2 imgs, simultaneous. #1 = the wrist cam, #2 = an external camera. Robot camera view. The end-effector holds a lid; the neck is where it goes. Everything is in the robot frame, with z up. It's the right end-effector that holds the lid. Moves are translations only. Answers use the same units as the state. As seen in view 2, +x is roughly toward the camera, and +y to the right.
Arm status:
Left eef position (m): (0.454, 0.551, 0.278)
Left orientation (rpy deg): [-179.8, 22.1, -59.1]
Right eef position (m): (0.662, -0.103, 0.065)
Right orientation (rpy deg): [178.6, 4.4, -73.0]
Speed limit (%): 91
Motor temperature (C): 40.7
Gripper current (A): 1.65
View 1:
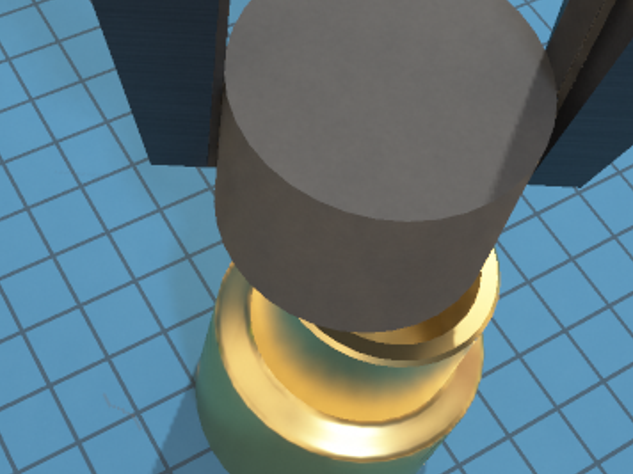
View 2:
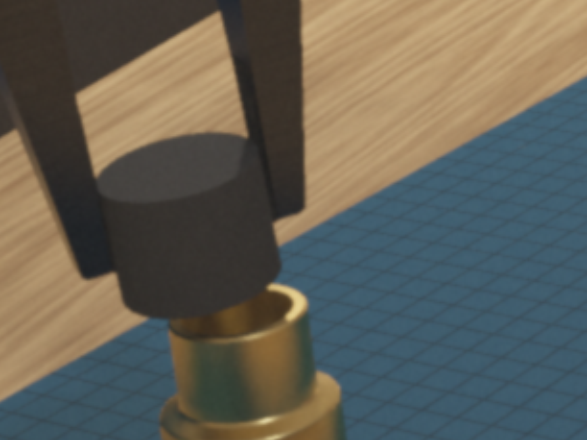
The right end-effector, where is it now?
(0.662, -0.103, 0.065)

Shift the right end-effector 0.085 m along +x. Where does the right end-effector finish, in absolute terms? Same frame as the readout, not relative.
(0.747, -0.103, 0.065)
